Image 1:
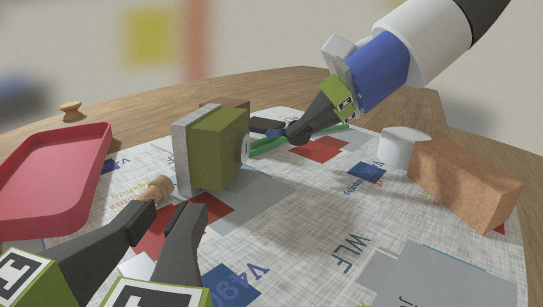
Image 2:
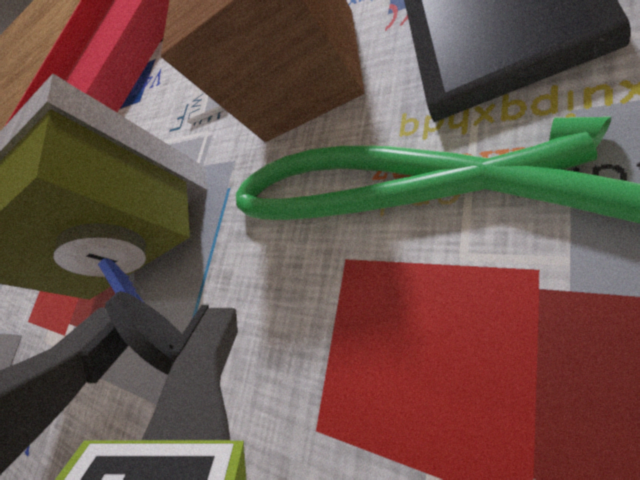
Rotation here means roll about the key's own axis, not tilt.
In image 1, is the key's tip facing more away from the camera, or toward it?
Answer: toward
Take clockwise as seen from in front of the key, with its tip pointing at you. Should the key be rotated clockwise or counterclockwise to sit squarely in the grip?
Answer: counterclockwise
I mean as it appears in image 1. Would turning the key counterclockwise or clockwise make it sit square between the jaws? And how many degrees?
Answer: counterclockwise, 23.8 degrees
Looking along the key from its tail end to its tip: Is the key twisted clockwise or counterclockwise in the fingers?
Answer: counterclockwise
